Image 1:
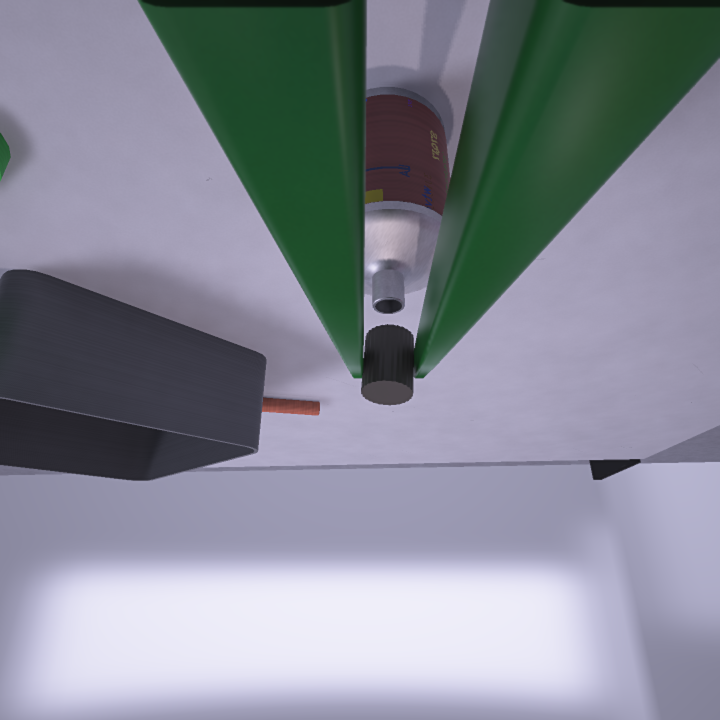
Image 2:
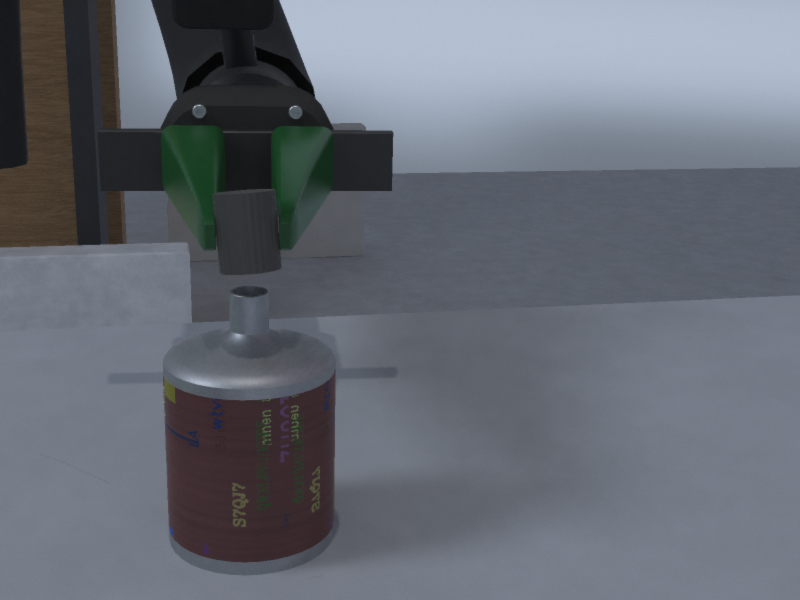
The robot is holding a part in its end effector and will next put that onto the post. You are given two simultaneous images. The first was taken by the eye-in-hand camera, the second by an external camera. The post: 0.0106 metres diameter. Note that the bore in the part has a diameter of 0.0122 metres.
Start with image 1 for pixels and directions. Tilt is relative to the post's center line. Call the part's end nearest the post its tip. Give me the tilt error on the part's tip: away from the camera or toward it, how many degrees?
Away from the camera, 8°

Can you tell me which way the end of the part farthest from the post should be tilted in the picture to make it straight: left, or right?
Right

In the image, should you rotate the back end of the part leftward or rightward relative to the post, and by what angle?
Rightward, 4°

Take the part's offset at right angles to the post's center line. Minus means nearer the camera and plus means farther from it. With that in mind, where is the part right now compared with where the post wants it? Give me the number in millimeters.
+7.7 mm

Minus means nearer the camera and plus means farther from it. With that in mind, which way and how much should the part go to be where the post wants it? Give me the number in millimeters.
-7.7 mm

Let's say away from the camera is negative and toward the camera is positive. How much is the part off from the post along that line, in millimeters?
-7.7 mm
